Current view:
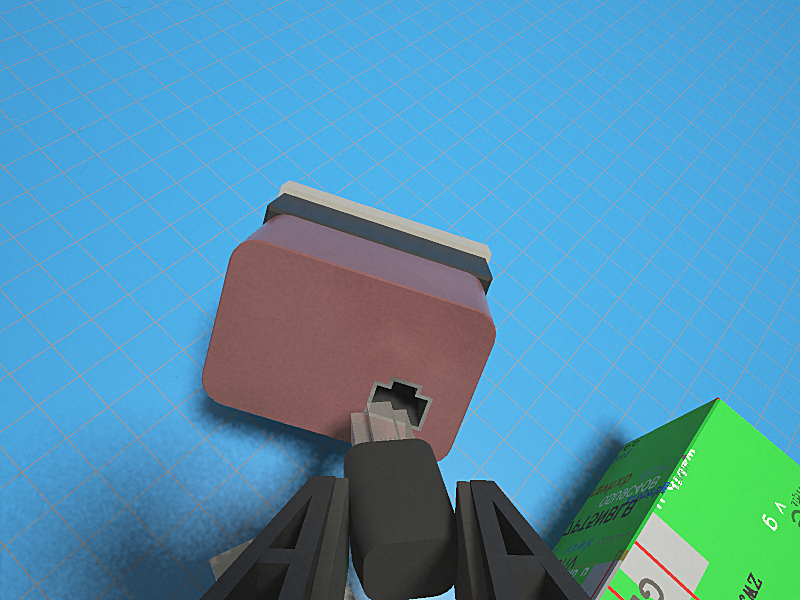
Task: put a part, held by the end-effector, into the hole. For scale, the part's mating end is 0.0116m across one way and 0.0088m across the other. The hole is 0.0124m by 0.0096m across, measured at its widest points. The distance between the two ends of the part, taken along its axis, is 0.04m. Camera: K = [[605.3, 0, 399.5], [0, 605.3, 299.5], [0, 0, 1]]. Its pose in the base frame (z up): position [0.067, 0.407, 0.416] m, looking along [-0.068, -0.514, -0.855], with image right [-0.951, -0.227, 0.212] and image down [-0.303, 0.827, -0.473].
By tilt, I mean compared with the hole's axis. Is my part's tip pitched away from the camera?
No.

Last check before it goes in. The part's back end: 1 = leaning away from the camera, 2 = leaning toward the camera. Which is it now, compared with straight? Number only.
1

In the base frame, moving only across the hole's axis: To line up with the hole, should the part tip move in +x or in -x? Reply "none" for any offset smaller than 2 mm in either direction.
-x

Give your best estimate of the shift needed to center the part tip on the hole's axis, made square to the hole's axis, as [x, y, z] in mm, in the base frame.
[-4.4, 1.1, -1.3]

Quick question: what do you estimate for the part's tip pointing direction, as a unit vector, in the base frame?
[0.20, -0.74, -0.64]

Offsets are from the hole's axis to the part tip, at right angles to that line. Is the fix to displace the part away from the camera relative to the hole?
Yes

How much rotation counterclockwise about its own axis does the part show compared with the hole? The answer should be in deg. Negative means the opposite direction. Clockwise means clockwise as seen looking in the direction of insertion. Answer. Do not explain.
17

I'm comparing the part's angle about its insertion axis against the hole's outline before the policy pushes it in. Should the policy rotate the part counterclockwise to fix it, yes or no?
No.

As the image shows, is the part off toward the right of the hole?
No

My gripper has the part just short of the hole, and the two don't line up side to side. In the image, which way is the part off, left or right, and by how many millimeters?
Left, 4 mm

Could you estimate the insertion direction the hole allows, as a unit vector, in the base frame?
[0.00, -0.76, -0.65]

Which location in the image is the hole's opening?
[397, 406]

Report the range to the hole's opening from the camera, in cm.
14.3 cm

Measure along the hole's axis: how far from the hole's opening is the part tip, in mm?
13 mm

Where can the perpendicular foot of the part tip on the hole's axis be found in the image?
[395, 436]

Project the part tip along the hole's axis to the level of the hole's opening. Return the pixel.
[382, 394]

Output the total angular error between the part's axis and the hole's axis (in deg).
12
